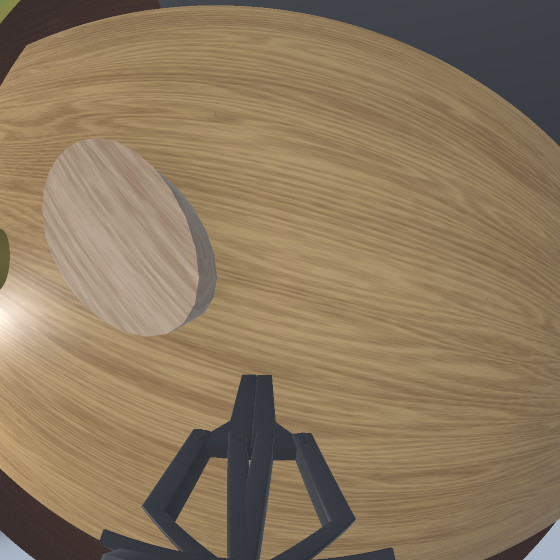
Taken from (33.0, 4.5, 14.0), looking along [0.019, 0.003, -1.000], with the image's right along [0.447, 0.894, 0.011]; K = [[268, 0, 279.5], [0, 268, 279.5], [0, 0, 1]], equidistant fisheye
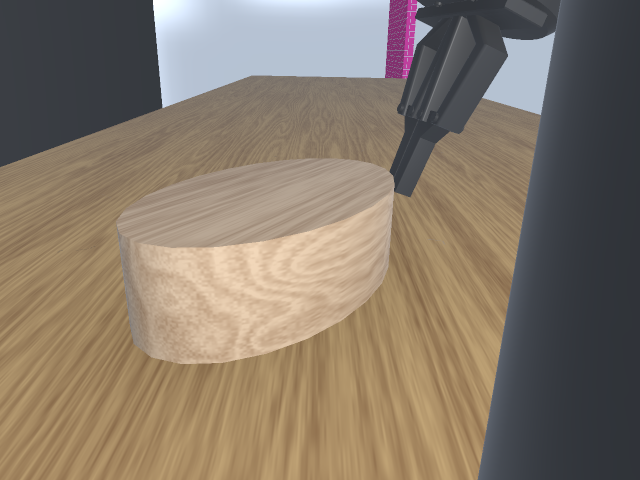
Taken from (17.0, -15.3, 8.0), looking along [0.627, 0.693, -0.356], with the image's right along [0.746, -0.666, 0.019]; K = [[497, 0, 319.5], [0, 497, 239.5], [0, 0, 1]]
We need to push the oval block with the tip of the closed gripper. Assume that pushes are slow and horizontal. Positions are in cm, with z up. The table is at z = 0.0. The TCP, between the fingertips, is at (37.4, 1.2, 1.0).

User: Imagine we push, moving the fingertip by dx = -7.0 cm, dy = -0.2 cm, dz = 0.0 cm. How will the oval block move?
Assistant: It slides, and turns counterclockwise by about 10° (seen from above).

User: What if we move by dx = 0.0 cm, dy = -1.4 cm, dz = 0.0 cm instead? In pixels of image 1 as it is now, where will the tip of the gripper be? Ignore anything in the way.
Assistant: (234, 391)

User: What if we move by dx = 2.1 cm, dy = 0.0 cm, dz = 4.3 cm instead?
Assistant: (275, 463)
